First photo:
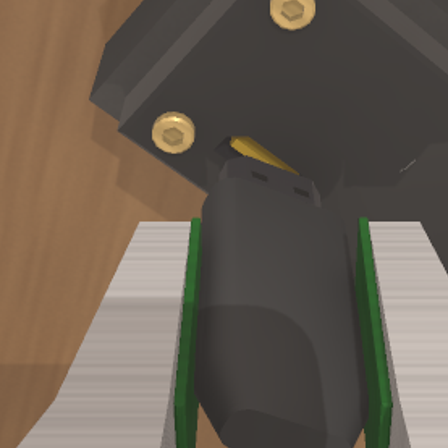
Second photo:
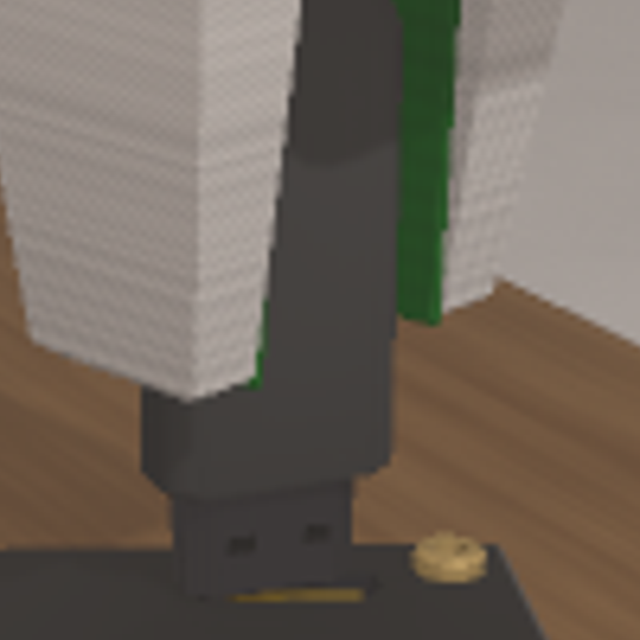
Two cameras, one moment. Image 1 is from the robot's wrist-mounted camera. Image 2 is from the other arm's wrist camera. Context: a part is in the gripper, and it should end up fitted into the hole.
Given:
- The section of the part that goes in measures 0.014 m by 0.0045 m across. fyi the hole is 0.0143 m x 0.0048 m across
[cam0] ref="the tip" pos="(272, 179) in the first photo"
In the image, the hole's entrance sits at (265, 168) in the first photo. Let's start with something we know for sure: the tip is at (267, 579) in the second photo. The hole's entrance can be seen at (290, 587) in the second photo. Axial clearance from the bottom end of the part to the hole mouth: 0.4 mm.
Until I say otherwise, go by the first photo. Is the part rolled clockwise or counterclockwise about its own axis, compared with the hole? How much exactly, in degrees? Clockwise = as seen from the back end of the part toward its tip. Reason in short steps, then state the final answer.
Across its tip, its midline runs from (225, 161) to (318, 196)
Matched to the hole, that would run from (232, 151) to (310, 205)
So it's rolled about 15° counterclockwise
So: 15° counterclockwise

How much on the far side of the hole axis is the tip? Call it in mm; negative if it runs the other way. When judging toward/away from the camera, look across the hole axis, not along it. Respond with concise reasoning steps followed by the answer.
The first photo: tip at (272, 179), hole at (265, 168)
The second photo: tip at (267, 579), hole at (290, 587)
Let g be the gap along the axis, d the offset away from the first photo's camera, and s the offset to the right in the first photo
s ≈ 1.0 mm
In the first photo it looks 1.5 mm out along the axis: 0.54 g + 0.84 d - 0.01 s = 1.5
In the second photo it looks 0.5 mm out along the axis: 0.92 g + 0.26 d - 0.3 s = 0.5
Solving: g = 0.4 mm, d = 1.5 mm
So: +1.5

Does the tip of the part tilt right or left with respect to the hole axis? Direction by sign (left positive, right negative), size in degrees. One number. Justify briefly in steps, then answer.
Tip at (272, 179)
30 mm back along its center line: (279, 326)
If it were straight, that would be at (270, 322)
The difference has a component of 9.1 px right
At about 8.78 px/mm, that's 9.1 / 8.78 = 1.0 mm
Its back end leans asin(1.0 / 30) = 2° that way, so its tip points left
So: +2

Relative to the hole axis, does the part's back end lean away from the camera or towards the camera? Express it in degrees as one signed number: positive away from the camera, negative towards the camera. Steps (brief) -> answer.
Tip at (272, 179)
30 mm back along its center line: (279, 326)
If it were straight, that would be at (270, 322)
The difference has a component of 3.7 px away from the camera
At about 6.75 px/mm, that's 3.7 / 6.75 = 0.5 mm
Its back end leans asin(0.5 / 30) = 1° that way, so its tip points towards the camera
So: +1
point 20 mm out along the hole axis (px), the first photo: (263, 257)
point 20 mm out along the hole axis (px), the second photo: (302, 336)
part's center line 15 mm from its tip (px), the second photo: (267, 394)
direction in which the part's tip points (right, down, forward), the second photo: [-0.01, 0.85, 0.52]
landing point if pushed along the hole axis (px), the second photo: (266, 584)
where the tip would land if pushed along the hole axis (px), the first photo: (272, 177)
